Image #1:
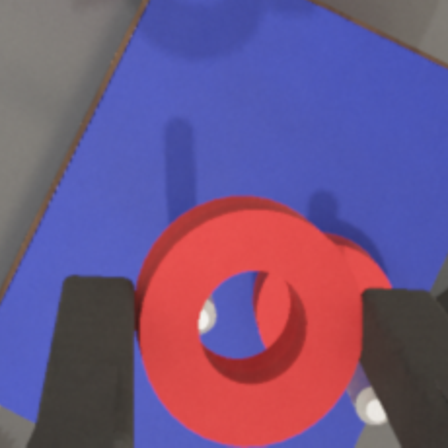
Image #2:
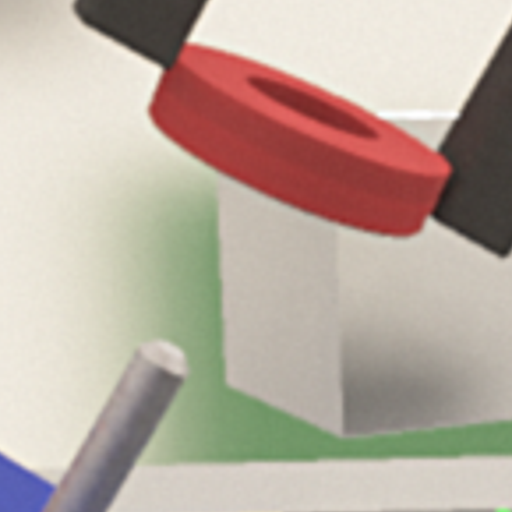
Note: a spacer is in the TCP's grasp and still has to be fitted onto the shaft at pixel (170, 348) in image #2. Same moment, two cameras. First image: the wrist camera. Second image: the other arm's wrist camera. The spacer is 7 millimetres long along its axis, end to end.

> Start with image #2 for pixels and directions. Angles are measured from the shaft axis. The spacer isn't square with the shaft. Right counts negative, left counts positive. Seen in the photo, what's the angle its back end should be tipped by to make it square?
-7°
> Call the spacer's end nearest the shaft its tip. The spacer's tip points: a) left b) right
b
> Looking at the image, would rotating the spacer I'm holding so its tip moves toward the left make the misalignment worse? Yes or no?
No
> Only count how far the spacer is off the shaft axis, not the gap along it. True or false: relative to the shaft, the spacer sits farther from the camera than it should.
False
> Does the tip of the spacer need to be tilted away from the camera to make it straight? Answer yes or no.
no
